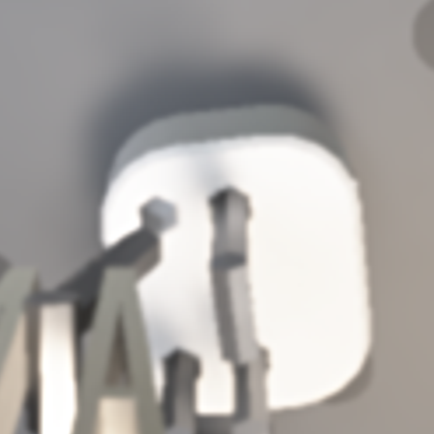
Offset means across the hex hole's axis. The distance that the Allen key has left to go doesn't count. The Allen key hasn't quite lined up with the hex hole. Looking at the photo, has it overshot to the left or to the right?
It has overshot to the left.
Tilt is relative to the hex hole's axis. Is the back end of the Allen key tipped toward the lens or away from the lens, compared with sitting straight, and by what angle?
Toward the lens, 8.1°
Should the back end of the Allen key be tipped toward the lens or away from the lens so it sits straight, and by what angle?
Away from the lens, 8.1°
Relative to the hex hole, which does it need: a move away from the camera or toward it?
away
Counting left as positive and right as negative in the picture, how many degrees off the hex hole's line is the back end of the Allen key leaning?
14.7°
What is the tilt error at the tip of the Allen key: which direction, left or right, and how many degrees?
Right, 14.7°
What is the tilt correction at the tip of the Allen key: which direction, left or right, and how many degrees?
Left, 14.7°
